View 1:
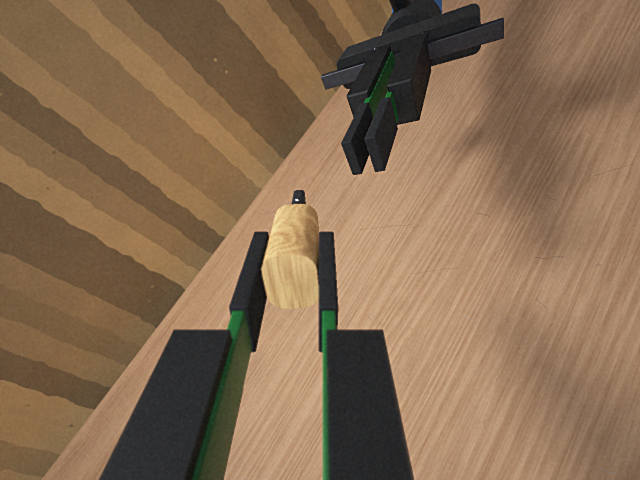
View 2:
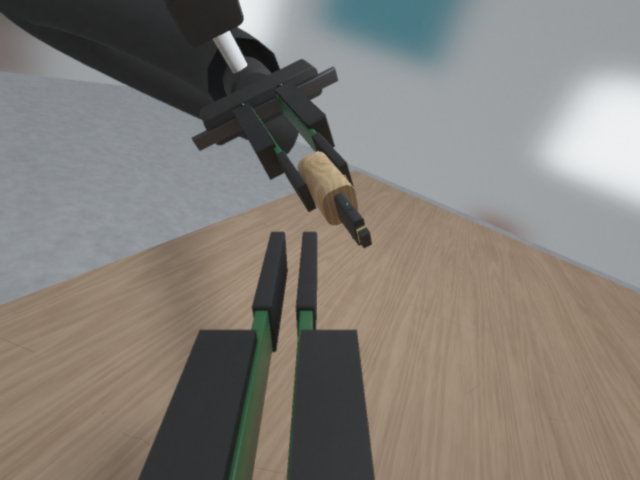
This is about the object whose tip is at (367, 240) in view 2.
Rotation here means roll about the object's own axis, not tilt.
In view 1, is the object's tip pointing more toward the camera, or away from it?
away
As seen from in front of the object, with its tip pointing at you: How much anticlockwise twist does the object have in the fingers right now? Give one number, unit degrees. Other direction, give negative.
-4
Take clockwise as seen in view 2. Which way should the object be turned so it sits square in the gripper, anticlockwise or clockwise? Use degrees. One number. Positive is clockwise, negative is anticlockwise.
-4
